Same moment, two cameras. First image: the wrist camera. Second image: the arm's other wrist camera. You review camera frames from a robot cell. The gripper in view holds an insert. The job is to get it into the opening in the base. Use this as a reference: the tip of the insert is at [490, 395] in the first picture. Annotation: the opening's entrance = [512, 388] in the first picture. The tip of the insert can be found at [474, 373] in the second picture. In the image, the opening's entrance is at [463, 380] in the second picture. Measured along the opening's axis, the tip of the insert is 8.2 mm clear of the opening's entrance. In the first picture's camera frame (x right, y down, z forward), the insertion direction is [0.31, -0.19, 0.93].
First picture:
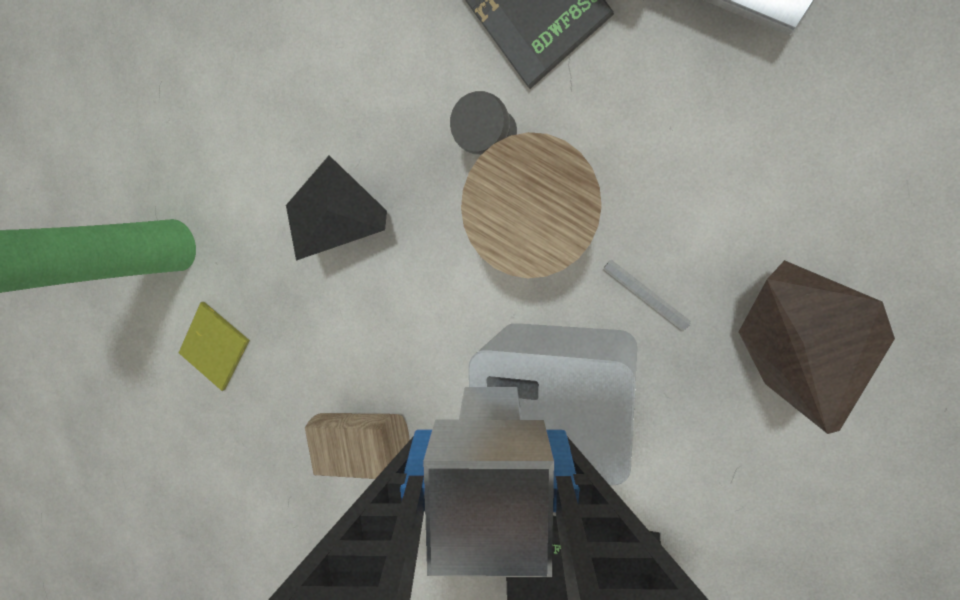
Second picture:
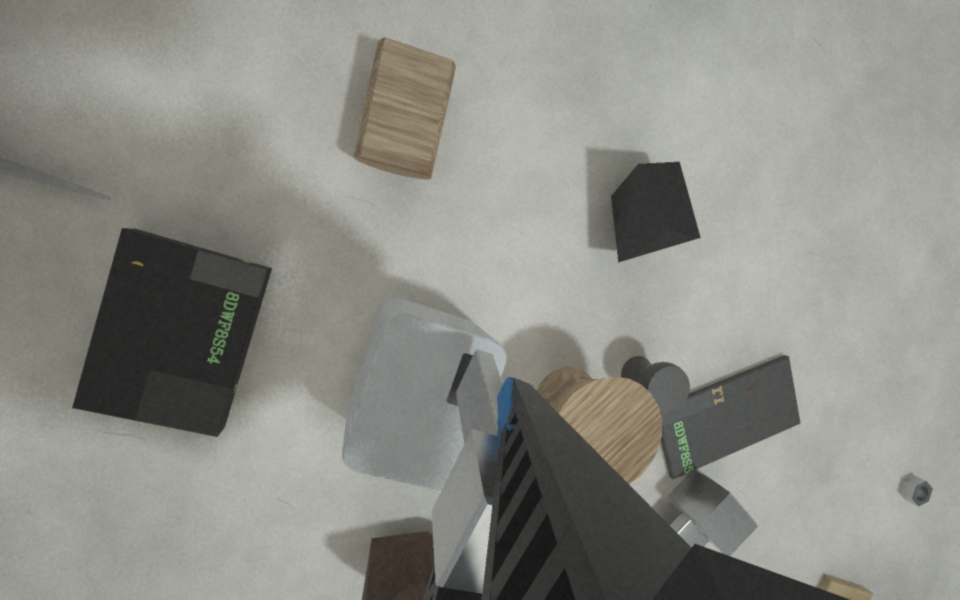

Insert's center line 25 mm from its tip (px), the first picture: [490, 429]
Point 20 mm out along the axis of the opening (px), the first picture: [494, 412]
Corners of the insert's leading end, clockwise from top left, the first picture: [465, 388], [515, 388], [515, 402], [466, 402]
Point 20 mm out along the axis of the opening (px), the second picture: [477, 400]
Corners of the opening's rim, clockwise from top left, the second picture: [463, 352], [482, 358], [464, 407], [445, 402]
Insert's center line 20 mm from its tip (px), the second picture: [483, 412]
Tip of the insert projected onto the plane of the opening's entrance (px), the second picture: [469, 366]
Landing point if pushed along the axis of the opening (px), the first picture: [498, 386]
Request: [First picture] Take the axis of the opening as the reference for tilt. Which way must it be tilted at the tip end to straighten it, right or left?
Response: right
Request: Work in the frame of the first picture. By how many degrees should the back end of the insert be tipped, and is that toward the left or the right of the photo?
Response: 17°, toward the left.
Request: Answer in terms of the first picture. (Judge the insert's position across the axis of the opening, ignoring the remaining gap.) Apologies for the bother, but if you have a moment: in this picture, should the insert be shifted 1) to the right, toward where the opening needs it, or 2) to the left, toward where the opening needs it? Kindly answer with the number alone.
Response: 1
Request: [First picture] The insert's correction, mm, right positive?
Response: 5 mm
